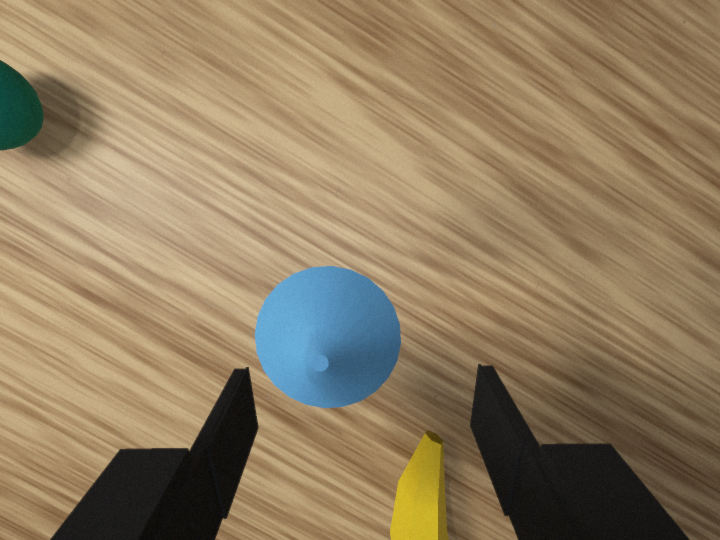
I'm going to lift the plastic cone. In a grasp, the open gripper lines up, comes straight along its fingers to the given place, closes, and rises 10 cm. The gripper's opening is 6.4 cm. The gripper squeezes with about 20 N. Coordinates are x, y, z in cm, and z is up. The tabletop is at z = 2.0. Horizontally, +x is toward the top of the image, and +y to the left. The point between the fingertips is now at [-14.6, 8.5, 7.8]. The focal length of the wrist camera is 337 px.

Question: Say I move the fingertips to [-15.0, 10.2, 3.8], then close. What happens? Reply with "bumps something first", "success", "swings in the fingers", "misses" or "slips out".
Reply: slips out

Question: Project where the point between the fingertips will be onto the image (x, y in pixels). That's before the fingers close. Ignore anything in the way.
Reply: [323, 359]

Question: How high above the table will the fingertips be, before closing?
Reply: 1.8 cm

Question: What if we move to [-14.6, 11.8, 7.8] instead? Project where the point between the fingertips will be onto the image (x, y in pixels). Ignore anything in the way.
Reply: [252, 396]

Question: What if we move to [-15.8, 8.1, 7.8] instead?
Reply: [379, 437]
